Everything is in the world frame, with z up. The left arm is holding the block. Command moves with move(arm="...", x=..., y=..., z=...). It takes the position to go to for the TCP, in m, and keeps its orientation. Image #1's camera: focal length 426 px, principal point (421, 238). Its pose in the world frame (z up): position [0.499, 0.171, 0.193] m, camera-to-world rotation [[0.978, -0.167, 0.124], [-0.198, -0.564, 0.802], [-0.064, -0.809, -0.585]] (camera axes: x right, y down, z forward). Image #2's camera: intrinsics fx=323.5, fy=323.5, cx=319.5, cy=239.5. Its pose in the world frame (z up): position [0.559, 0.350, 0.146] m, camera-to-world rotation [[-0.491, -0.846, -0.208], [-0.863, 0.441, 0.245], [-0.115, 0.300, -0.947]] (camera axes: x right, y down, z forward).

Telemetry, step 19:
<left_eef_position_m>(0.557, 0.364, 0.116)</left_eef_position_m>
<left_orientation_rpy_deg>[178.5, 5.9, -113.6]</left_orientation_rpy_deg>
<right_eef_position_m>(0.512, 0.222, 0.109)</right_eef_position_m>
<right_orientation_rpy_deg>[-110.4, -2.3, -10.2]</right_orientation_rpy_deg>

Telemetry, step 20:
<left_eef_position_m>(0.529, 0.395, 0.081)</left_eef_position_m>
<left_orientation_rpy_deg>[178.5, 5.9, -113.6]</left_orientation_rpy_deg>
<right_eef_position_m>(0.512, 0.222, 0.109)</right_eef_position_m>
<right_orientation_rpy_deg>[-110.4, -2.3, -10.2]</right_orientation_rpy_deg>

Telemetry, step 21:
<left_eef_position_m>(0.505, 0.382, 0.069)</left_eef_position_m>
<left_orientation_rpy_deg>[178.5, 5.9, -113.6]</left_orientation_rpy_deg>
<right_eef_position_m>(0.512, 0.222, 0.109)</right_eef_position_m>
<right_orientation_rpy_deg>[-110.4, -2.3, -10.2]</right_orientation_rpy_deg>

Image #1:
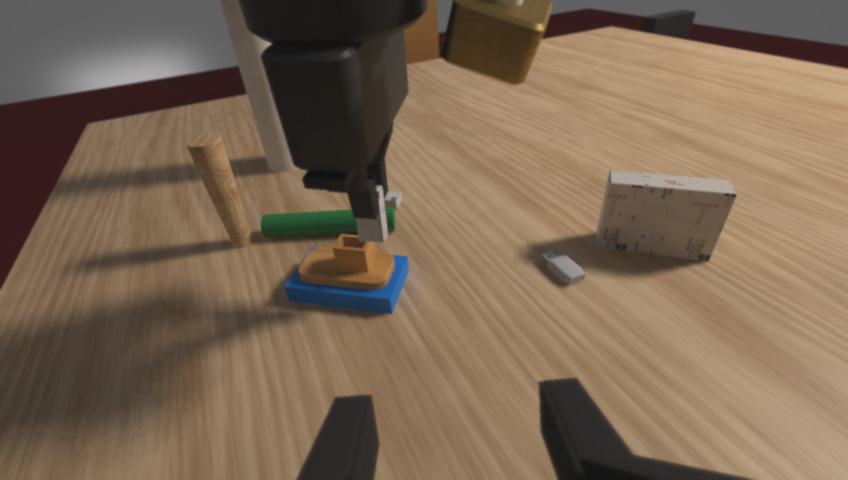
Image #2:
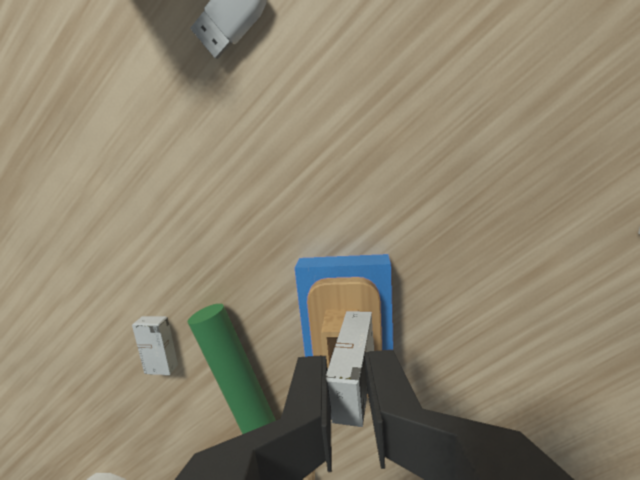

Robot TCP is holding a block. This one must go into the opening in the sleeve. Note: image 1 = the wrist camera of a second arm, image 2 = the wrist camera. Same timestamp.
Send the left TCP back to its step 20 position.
move(arm="left", x=0.529, y=0.395, z=0.081)

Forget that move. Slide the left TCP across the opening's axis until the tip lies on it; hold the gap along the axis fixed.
move(arm="left", x=0.492, y=0.397, z=0.069)
